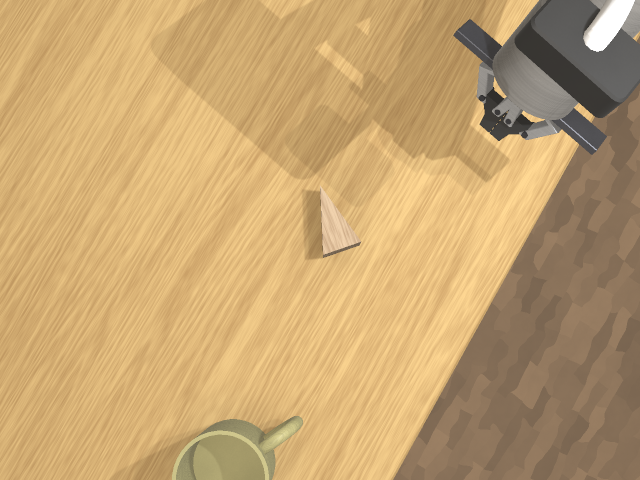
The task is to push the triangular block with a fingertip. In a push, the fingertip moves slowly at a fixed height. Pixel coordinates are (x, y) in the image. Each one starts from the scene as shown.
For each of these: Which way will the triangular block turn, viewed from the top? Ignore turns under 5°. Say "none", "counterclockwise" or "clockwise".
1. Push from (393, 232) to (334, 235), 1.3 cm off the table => clockwise
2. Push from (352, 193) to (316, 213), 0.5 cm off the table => counterclockwise
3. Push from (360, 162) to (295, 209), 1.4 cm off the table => counterclockwise
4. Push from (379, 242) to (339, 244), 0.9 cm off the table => clockwise
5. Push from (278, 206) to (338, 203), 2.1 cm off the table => clockwise
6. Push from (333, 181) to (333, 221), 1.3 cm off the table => counterclockwise
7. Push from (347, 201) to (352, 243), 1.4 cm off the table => clockwise
